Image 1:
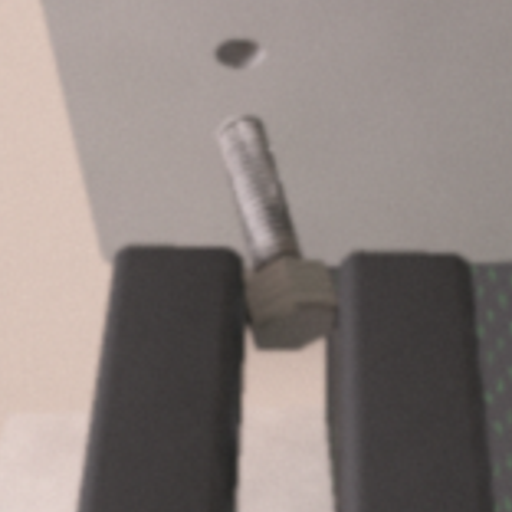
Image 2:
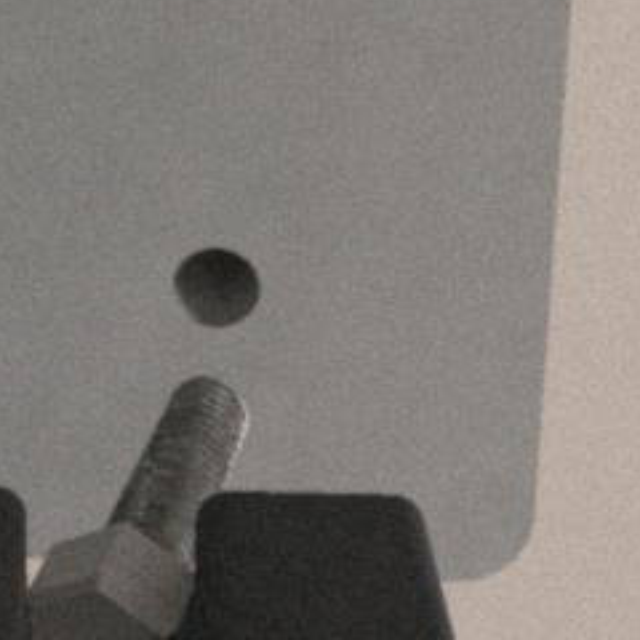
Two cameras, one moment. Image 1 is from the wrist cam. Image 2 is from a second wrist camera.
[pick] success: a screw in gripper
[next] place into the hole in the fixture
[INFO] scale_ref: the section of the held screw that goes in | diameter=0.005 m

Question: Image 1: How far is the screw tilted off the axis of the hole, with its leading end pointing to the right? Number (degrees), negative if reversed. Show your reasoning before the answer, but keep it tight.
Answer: Leading end at (240, 129)
20 mm back along its center line: (290, 305)
If it were straight, that would be at (239, 317)
The difference has a component of 50.4 px to the right
At about 10.94 px/mm, that's 50.4 / 10.94 = 4.6 mm
Its rear end leans asin(4.6 / 20) = 13° that way, so its leading end points to the left
Answer: -13
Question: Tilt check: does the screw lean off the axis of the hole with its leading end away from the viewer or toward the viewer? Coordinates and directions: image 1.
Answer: away
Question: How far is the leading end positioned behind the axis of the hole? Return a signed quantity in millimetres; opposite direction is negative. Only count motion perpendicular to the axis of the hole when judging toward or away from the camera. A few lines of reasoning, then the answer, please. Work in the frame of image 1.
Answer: Image 1: leading end at (240, 129), hole at (239, 53)
Image 2: leading end at (210, 411), hole at (216, 288)
Let g be the gap along the axis, d the offset away from image 1's camera, and s the offset to the right in image 1
s ≈ 0.2 mm
In image 1 it looks 7.8 mm out along the axis: 0.8 g + 0.6 d = 7.8
In image 2 it looks 7.1 mm out along the axis: 0.45 g - 0.89 d - 0.03 s = 7.1
Solving: g = 11.4 mm, d = -2.2 mm
Answer: -2.2
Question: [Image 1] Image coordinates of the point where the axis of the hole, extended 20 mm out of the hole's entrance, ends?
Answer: (238, 214)
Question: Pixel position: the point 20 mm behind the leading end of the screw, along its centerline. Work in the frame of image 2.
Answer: (112, 624)
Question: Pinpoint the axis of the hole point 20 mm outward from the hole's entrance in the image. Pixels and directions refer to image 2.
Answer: (212, 455)
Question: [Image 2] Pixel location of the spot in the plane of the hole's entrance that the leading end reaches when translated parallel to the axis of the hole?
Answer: (212, 319)
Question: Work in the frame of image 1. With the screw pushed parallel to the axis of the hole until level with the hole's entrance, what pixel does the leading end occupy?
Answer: (240, 41)
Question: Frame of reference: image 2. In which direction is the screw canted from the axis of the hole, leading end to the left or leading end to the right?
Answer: right
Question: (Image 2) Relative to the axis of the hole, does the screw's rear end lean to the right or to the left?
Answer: left
